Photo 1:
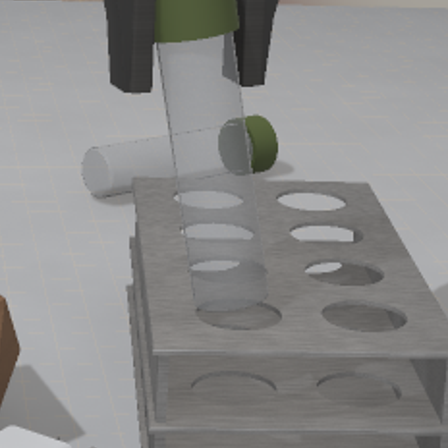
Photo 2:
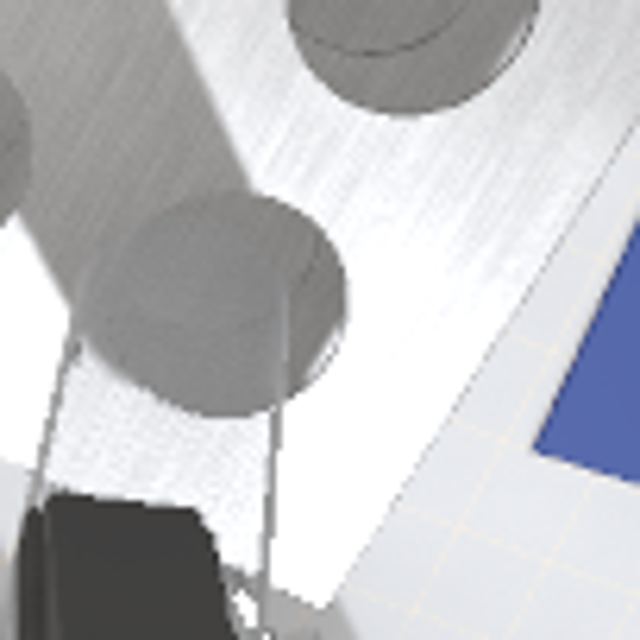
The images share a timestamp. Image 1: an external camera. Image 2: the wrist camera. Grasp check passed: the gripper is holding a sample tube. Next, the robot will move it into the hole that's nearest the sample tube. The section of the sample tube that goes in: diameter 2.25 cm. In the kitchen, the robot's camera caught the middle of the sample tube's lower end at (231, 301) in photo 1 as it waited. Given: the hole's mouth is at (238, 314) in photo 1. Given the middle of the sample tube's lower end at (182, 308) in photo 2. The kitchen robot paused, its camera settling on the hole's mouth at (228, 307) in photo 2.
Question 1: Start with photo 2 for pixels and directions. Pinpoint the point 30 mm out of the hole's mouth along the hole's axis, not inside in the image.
(257, 426)

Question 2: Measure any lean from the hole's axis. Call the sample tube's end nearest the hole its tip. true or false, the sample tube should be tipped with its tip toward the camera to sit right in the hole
false

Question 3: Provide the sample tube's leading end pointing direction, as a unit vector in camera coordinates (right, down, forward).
[0.13, -0.51, 0.85]

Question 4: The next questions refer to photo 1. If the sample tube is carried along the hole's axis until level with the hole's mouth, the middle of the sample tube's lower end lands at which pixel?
(231, 307)

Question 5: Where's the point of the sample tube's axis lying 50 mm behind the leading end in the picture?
(208, 138)

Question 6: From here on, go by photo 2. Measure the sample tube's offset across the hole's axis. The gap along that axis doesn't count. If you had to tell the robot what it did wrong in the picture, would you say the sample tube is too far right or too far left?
I'd say it's too far left.

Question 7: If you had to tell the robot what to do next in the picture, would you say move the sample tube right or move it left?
I'd say move it right.

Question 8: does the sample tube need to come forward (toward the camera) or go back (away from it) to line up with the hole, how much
back, 1.8 mm

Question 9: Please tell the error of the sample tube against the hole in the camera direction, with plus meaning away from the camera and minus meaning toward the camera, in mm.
-1.8 mm

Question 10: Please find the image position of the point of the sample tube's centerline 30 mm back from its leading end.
(157, 467)

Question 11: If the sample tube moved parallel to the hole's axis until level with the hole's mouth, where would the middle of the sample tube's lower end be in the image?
(180, 301)

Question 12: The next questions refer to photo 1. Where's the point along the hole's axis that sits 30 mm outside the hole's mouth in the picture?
(244, 216)
